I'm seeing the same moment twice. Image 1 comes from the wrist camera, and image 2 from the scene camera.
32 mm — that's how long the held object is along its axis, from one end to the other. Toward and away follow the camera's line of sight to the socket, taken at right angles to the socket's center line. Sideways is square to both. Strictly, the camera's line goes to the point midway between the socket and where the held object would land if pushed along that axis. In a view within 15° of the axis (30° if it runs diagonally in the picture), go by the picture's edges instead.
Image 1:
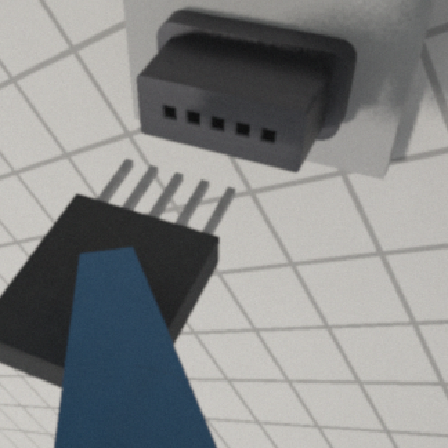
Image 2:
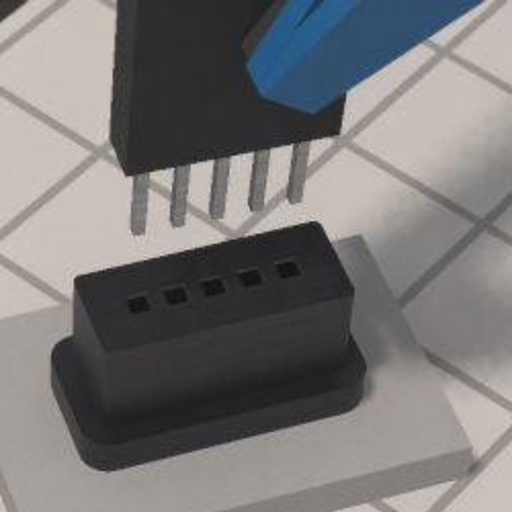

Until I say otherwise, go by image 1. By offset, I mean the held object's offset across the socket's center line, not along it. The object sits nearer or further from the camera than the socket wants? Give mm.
Further, 1.3 mm.
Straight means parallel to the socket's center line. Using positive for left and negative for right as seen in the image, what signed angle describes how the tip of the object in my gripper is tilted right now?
2°
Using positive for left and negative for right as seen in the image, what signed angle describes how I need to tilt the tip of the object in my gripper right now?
-2°
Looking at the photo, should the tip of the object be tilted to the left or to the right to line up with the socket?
To the right.
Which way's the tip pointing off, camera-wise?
Toward the camera.
